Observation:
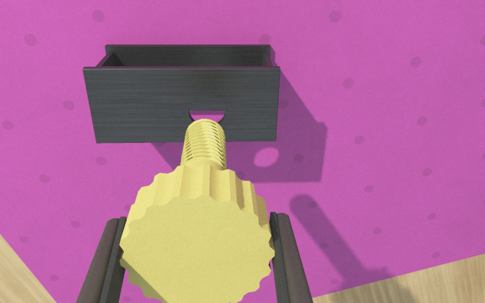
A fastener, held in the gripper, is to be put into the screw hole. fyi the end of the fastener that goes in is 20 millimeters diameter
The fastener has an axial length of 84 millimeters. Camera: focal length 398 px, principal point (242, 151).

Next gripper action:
It's lined up and straight, so slide it straight in.
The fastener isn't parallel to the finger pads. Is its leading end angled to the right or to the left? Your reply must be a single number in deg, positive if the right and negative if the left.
0
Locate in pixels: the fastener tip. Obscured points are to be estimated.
(205, 136)
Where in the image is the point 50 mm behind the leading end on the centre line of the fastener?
(201, 194)
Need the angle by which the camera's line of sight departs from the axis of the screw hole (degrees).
23 degrees
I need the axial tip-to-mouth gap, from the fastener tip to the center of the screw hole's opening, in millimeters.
31 mm
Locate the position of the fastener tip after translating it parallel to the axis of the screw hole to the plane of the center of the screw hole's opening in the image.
(207, 111)
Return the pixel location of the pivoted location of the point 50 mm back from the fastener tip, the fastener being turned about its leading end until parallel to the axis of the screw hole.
(201, 194)
